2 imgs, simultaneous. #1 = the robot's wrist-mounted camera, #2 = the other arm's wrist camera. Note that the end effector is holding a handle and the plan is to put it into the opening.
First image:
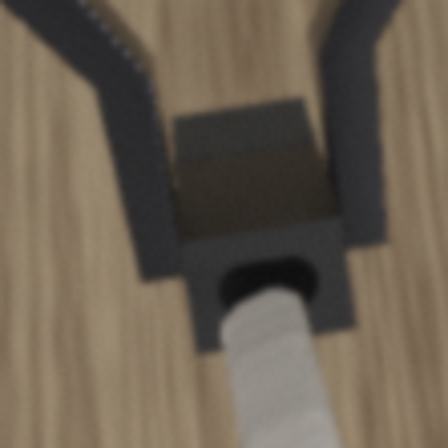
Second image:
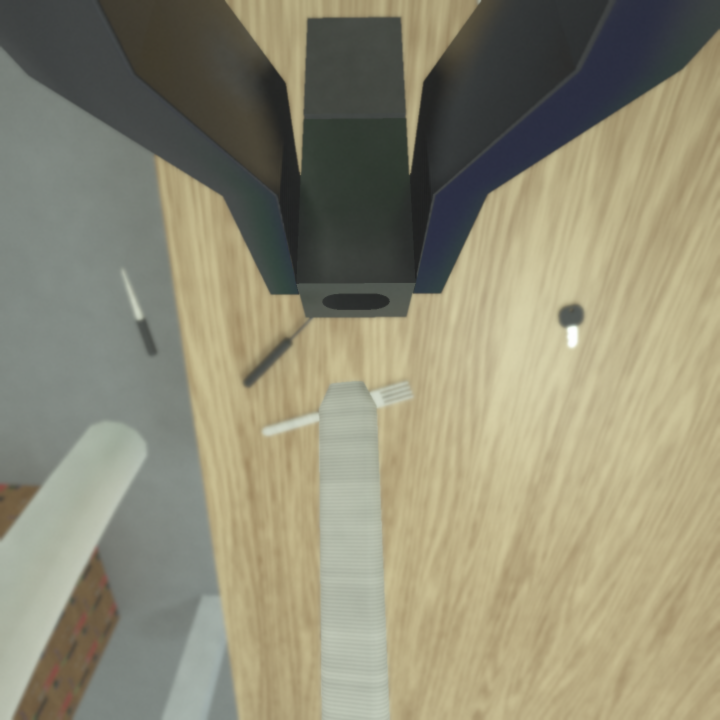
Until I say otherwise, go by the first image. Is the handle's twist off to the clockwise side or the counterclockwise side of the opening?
counterclockwise
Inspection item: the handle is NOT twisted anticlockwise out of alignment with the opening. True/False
False
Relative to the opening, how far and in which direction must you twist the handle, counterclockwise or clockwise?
Twist it 18° clockwise.
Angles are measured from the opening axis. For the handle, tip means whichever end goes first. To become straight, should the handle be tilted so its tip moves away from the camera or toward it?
It should be tilted so its tip moves away from the camera.
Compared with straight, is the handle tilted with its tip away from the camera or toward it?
It's tilted with its tip toward the camera.
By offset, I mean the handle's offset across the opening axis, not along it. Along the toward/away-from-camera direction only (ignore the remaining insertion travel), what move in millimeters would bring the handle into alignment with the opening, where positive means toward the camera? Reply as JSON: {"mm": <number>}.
{"mm": -3.6}
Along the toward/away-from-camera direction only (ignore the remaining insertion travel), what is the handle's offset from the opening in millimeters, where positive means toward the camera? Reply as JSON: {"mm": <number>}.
{"mm": 3.6}
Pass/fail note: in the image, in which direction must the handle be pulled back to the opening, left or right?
Right
